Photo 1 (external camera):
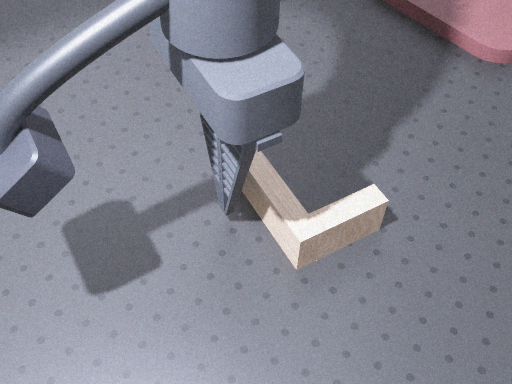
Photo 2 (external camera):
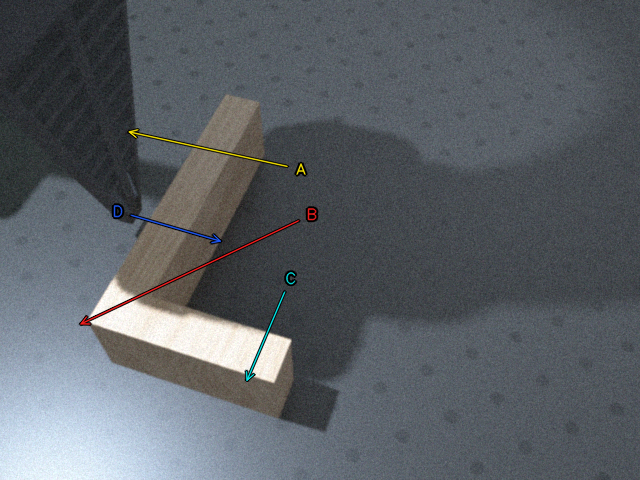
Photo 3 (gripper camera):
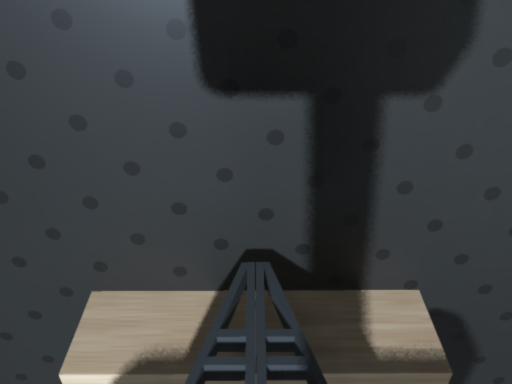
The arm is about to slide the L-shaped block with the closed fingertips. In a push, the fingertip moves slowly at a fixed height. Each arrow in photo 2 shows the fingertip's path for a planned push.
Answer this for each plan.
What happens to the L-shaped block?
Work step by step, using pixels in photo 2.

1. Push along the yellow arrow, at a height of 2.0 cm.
Center of mass: (197, 261)
Path: (287, 166) to (129, 131)
Looking along the push, its line passes 4.9 cm right of the center of mass.
Pushing on the right turns it counterclockwise.
Answer: It slides, and turns counterclockwise by about 40° (seen from above).
